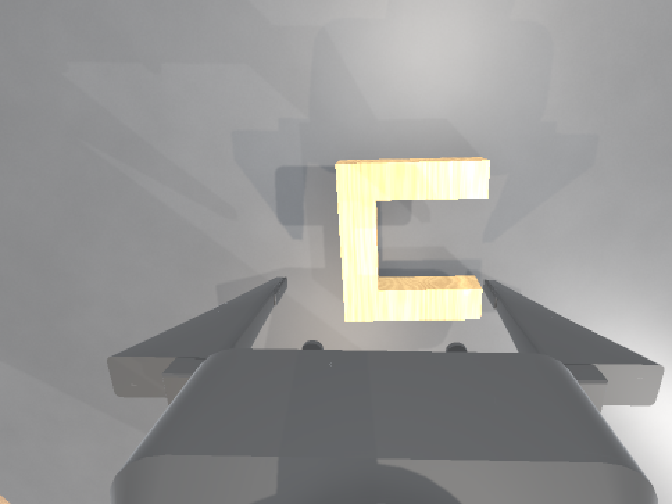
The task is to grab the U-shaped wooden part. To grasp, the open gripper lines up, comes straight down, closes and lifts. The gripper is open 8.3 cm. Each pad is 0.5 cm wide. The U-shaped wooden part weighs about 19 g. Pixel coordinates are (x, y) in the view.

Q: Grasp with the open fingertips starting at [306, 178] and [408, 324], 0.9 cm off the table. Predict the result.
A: It slips out as the fingers close.
